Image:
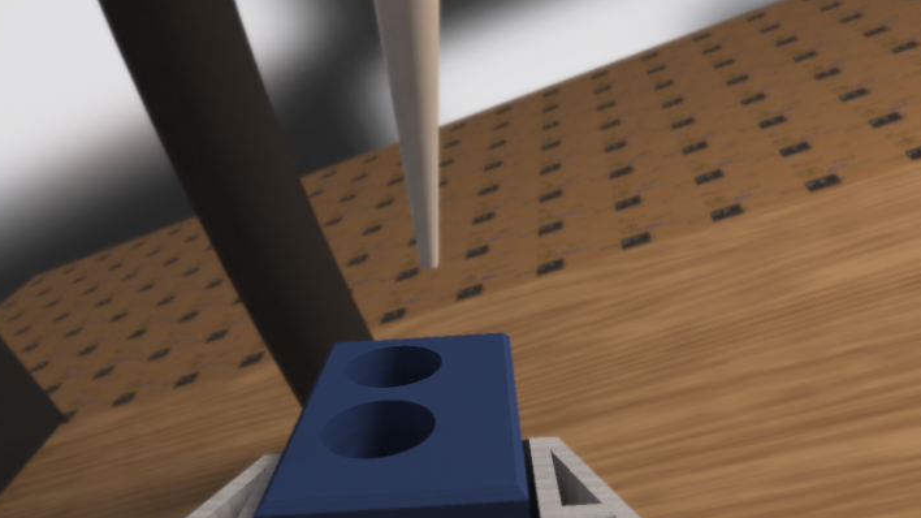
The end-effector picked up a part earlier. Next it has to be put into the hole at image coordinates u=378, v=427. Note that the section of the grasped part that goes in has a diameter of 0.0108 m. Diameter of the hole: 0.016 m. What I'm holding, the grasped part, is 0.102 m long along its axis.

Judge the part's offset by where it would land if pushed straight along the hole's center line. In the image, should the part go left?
Yes
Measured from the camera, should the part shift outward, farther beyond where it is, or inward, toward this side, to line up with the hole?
Outward
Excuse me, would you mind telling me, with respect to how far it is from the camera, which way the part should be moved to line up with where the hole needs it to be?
Farther from the camera
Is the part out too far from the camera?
No
